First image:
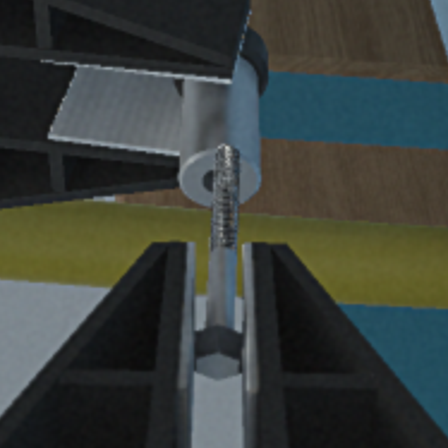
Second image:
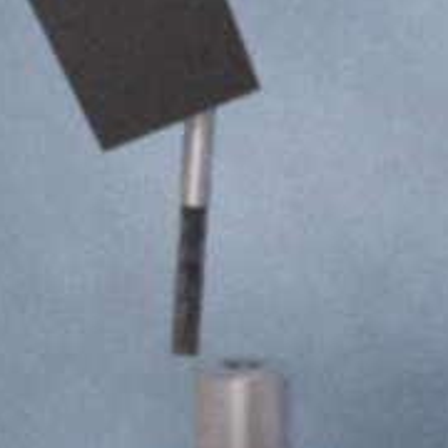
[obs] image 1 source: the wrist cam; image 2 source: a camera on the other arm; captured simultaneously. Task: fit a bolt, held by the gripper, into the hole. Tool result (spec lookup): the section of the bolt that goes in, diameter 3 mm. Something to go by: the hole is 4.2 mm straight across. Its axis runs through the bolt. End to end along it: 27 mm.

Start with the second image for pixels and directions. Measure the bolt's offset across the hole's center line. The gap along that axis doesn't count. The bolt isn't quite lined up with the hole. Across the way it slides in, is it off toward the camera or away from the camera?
away
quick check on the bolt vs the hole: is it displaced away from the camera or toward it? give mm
away from the camera, 1 mm
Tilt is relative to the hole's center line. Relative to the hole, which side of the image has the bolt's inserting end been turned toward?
Left
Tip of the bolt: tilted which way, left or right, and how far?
4° to the left
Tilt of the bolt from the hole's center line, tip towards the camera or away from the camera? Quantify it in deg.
Away, 2°
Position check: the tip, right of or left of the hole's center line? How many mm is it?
Left, 5 mm
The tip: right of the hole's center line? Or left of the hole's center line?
Left
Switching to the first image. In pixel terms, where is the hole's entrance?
(219, 181)
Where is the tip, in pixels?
(228, 151)
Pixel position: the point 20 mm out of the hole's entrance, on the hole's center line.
(218, 322)
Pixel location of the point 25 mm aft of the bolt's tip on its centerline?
(218, 346)
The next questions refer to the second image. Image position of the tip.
(184, 354)
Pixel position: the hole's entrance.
(242, 364)
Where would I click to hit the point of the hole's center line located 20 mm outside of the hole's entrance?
(241, 151)
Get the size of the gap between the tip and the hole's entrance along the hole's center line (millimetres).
1 mm
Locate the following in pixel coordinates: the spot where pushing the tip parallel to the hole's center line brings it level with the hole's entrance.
(184, 362)
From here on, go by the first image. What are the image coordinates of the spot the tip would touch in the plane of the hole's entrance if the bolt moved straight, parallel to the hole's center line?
(228, 147)
